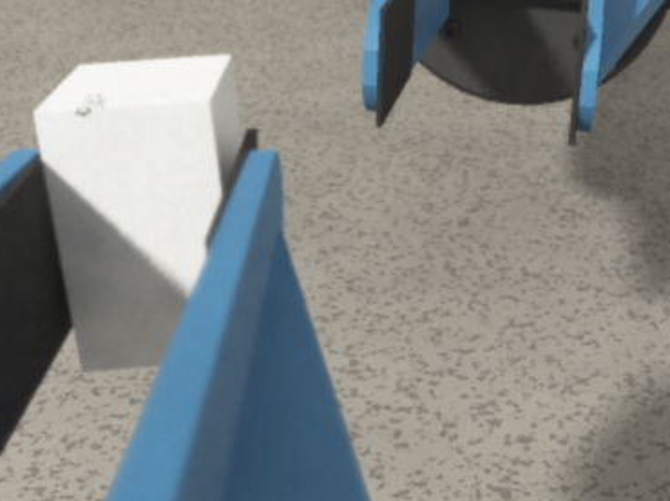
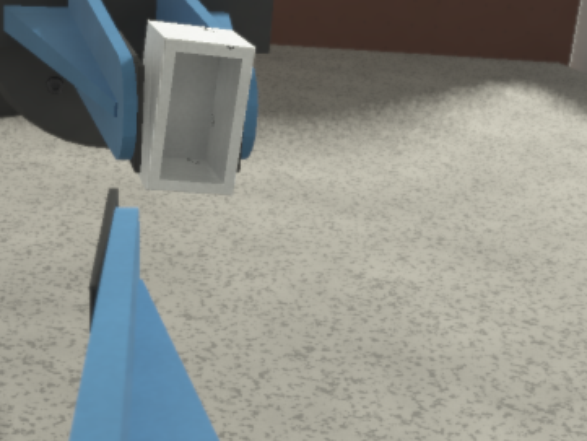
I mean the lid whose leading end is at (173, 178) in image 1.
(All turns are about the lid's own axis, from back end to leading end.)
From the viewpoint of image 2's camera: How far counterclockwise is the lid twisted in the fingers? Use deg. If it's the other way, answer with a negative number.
-5.0
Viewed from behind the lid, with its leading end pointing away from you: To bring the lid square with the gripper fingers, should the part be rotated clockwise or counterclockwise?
clockwise
